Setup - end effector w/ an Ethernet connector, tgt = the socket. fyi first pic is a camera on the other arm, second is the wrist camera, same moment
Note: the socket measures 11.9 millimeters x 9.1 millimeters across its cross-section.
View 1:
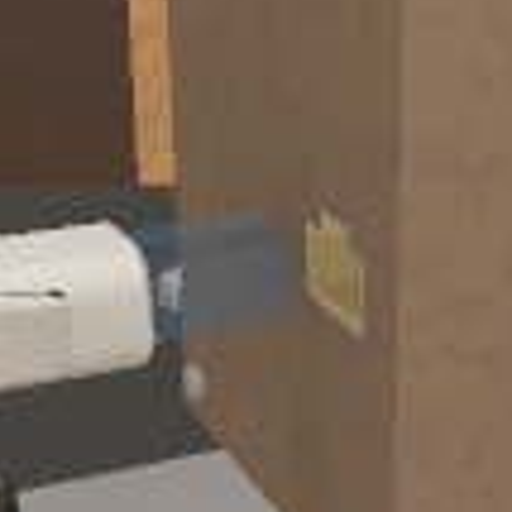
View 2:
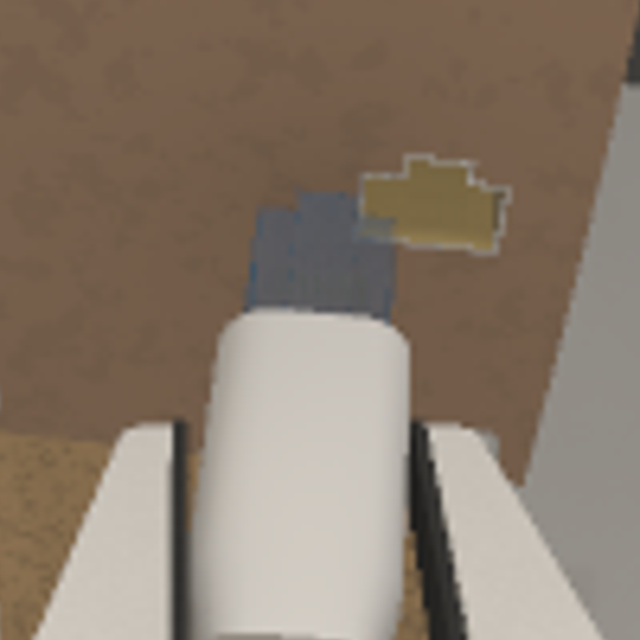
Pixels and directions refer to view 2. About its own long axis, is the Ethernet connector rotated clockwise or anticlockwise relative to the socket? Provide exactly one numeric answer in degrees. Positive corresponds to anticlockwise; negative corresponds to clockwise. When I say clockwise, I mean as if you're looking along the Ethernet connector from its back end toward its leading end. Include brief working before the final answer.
Across its leading end, its midline runs from (257, 234) to (392, 245)
Matched to the socket, that would run from (257, 233) to (392, 246)
So it's rolled about 2° anticlockwise
=> 2

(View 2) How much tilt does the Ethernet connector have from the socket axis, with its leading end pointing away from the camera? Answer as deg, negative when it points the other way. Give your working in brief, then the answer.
Leading end at (325, 239)
30 mm back along its center line: (300, 510)
If it were straight, that would be at (300, 510)
The difference has a component of 0.0 px further from the camera
At about 8.66 px/mm, that's 0.0 / 8.66 = 0.0 mm
Its back end leans asin(0.0 / 30) = 0° that way
=> 0

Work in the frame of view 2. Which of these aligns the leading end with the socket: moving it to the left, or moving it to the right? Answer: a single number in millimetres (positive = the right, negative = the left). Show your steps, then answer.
Leading end at (325, 239), socket at (431, 213)
Gap along the axis ≈ 2.9 mm
Pushed straight in, it lands at (326, 218)
Its miss has a component of 104.1 px to the left
Scale that way ≈ 11.5 px/mm
Offset = 104.1 / 11.5 = 9.1 mm
=> 9.1

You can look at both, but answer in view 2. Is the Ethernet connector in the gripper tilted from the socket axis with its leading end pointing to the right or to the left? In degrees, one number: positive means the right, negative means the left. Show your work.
Leading end at (325, 239)
30 mm back along its center line: (300, 510)
If it were straight, that would be at (300, 510)
The difference has a component of 0.0 px to the right
At about 13.67 px/mm, that's 0.0 / 13.67 = 0.0 mm
Its back end leans asin(0.0 / 30) = 0° that way
=> 0
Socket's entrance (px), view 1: (333, 277)
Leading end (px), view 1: (271, 268)
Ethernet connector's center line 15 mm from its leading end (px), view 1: (130, 291)
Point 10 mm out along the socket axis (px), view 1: (237, 293)
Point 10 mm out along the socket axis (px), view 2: (430, 291)
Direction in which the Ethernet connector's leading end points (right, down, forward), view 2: [0.12, -0.69, 0.71]
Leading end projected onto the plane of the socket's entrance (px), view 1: (296, 264)

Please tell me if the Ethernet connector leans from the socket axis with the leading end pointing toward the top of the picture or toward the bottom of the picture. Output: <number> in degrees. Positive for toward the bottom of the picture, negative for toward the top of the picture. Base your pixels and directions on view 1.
0

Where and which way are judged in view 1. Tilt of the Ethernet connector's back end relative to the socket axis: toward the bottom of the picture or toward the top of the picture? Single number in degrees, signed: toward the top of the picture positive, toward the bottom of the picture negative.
0
